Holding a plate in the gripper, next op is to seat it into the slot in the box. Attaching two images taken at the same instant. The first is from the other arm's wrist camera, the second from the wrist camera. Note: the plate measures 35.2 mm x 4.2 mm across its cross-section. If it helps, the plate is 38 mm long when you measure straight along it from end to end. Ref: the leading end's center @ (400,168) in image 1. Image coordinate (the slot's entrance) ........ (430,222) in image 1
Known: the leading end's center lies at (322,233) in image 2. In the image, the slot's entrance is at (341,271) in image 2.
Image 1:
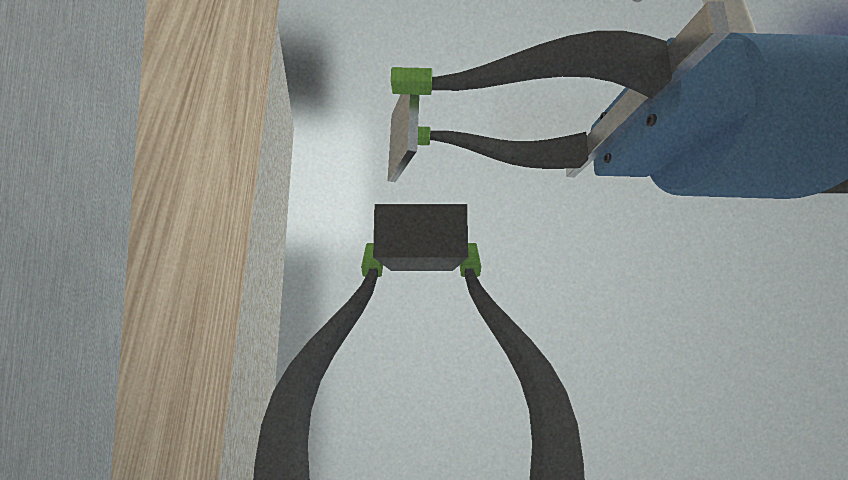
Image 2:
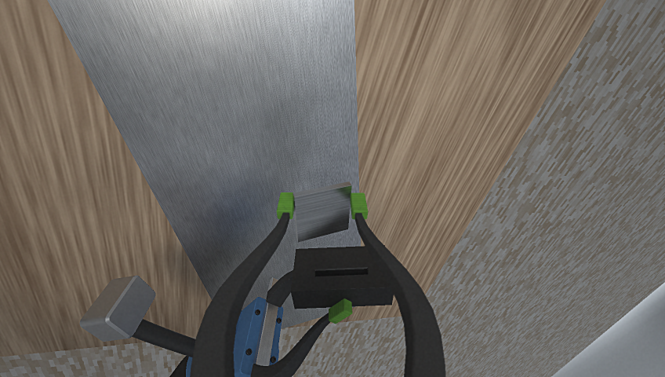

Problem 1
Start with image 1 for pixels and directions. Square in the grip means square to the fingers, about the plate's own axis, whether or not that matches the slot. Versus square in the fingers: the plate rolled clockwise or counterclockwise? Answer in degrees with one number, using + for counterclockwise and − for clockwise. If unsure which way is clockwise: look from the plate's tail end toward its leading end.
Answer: 19

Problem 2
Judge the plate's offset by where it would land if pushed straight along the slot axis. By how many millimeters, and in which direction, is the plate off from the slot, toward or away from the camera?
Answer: 10.9 mm toward the camera

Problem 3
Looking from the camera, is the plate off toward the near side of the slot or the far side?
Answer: Near side

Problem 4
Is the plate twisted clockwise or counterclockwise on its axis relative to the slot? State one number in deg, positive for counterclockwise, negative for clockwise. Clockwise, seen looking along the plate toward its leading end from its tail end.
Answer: 19

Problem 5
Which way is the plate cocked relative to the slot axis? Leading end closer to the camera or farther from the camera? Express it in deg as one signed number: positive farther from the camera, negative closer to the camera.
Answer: -4

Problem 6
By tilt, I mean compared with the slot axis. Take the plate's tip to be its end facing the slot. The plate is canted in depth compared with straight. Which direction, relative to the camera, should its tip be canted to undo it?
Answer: Away from the camera

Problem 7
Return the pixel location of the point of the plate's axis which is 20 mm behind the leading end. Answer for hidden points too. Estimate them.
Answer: (402,128)

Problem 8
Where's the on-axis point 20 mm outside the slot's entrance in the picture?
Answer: (430,182)

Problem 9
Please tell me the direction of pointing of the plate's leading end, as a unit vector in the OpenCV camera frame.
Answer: [-0.03, 0.97, -0.23]

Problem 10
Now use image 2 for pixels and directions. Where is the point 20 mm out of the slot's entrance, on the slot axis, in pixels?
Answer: (340,252)

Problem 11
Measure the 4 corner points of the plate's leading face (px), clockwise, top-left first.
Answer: (296,237), (345,225), (348,229), (298,242)

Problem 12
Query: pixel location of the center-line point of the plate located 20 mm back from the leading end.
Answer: (322,211)

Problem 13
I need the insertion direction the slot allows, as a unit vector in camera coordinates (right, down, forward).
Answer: [0.04, 0.81, 0.58]

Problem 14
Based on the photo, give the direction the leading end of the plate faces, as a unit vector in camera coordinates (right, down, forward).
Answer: [-0.02, 0.79, 0.61]

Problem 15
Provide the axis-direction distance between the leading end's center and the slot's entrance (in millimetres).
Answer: 23.0

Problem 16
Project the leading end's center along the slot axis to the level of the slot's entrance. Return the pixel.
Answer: (324,256)

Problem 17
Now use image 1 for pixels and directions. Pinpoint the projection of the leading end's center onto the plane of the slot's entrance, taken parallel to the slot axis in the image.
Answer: (400,217)
